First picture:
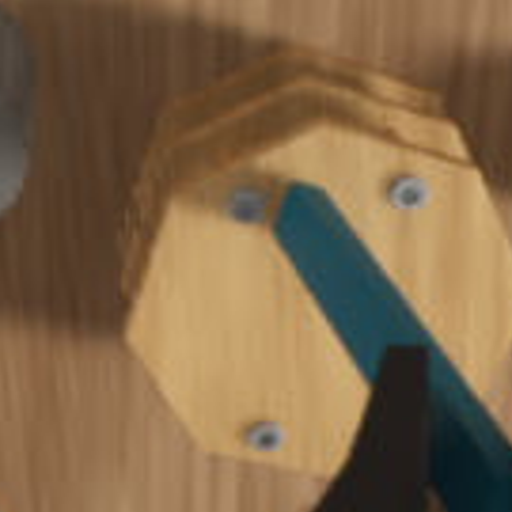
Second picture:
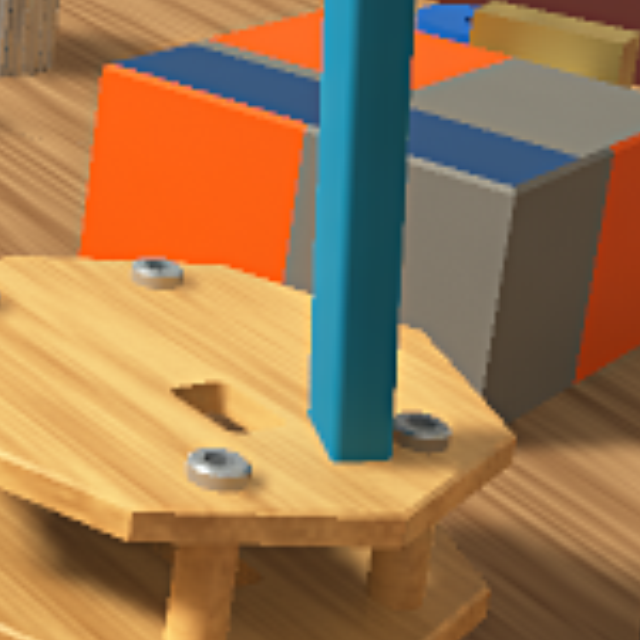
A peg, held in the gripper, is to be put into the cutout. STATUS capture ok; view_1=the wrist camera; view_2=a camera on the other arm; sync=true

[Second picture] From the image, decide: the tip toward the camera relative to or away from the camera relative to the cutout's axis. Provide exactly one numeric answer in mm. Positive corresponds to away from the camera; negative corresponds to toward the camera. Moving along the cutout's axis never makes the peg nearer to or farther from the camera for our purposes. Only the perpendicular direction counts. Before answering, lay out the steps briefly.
The second picture: tip at (349, 435), cutout at (227, 406)
The first picture: tip at (298, 211), cutout at (339, 267)
Let g be the gap along the axis, d the offset away from the second picture's camera, and s the offset to the right in the second picture
s ≈ 10.5 mm
In the second picture it looks -0.6 mm out along the axis: 0.92 g + 0.39 d - 0.01 s = -0.6
In the first picture it looks -3.2 mm across the axis (right is positive): -0.82 d - 0.57 s = -3.2
Solving: g = 0.9 mm, d = -3.4 mm
So: -3.4
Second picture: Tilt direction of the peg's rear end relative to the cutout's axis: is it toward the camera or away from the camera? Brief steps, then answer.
If it were straight, the peg would be seen about 67° from end-on
It's seen about 59° from end-on
Its rear end leans 67 - 59 = 8° toward the camera, so its tip points away from the camera
So: toward
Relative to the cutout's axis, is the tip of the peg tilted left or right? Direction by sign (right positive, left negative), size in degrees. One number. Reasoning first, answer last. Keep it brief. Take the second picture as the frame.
Tip at (349, 435)
30 mm back along its center line: (364, 108)
If it were straight, that would be at (400, 96)
The difference has a component of 35.7 px left
At about 12.55 px/mm, that's 35.7 / 12.55 = 2.8 mm
Its rear end leans asin(2.8 / 30) = 5° that way, so its tip points right
So: 5
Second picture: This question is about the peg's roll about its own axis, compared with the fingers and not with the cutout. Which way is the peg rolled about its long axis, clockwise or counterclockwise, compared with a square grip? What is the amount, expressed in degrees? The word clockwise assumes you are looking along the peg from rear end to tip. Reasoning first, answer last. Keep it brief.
Across its tip, its midline runs from (318, 437) to (379, 432)
Square in the fingers, that would run from (325, 444) to (373, 426)
So it's rolled about 25° clockwise
So: clockwise, 25°
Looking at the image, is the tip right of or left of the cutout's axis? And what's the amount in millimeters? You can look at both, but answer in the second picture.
right, 10.5 mm
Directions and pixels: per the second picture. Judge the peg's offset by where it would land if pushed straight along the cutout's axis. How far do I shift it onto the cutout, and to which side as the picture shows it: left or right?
10.5 mm to the left
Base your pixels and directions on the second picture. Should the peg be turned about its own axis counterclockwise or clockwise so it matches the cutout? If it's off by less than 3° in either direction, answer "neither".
counterclockwise
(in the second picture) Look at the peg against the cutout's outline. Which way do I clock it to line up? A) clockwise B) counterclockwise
B
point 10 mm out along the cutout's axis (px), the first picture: (350, 304)
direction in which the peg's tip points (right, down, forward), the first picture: [-0.36, -0.53, 0.77]
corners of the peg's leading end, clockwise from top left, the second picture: (305, 411), (365, 407), (394, 459), (332, 464)
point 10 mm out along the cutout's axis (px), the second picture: (242, 298)
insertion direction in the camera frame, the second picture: [-0.10, 0.97, 0.21]
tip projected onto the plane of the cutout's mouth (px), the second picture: (348, 444)
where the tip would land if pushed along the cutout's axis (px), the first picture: (297, 209)
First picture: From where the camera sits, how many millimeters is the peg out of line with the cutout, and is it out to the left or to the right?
3.4 mm, to the left
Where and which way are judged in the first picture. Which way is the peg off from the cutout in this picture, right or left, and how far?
Left, 3.4 mm
